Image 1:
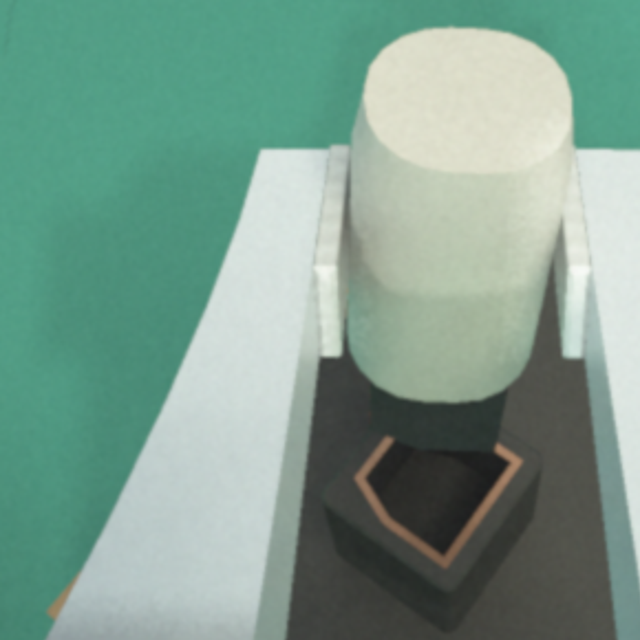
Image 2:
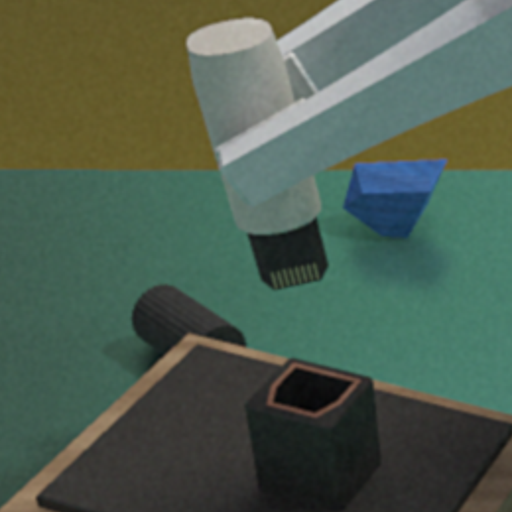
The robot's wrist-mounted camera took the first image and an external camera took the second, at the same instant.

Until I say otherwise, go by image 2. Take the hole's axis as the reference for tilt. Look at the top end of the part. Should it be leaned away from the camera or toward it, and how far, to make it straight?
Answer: Toward the camera, 4 degrees
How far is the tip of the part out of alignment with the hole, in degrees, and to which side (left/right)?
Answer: 7 degrees, right
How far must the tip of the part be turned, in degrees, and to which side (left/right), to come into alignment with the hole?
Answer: 7 degrees, left
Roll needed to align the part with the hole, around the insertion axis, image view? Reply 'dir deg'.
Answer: cw 35
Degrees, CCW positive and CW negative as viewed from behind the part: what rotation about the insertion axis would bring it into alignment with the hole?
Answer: -35°
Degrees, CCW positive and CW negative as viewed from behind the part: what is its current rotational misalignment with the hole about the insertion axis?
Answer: 35°
